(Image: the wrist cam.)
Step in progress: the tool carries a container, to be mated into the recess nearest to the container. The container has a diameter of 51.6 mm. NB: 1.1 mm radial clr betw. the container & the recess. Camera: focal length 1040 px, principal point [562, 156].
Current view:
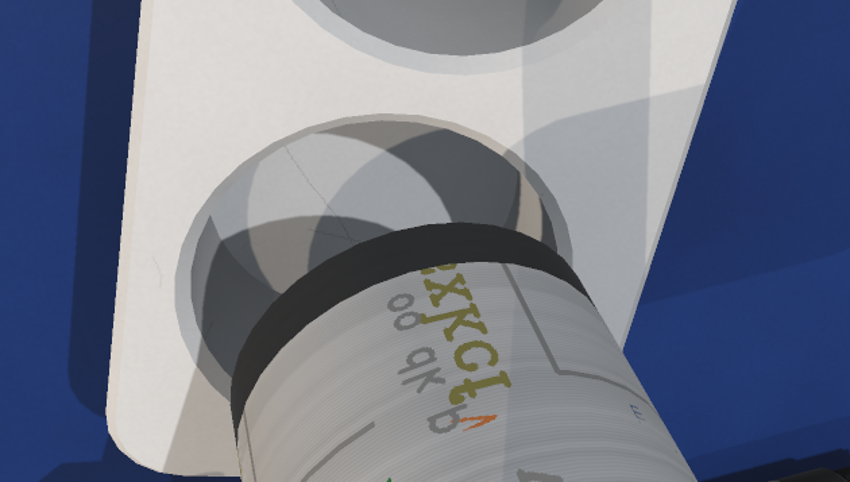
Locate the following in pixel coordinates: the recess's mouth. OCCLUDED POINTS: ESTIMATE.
[382, 292]
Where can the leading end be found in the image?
[417, 360]
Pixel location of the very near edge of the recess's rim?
[355, 129]
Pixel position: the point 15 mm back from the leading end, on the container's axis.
[445, 439]
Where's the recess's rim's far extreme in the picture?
[406, 429]
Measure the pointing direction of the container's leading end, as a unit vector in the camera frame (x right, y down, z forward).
[-0.35, -0.54, 0.76]
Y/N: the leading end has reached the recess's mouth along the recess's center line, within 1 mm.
No
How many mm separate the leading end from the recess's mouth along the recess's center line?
9.7 mm
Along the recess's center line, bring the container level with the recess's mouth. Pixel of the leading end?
[410, 320]
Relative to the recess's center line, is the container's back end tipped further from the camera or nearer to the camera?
Further
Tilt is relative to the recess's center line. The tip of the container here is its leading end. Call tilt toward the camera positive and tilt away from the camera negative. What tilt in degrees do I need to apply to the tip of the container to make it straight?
-8°
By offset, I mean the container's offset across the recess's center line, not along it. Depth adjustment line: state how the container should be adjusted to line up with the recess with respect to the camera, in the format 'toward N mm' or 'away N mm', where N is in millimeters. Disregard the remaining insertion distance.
toward 6.0 mm
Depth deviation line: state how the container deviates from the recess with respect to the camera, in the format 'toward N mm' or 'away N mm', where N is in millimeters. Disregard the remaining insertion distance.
away 6.0 mm
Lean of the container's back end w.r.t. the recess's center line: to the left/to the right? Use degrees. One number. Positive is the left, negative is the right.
-7
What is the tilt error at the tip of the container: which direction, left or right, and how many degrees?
Left, 7°
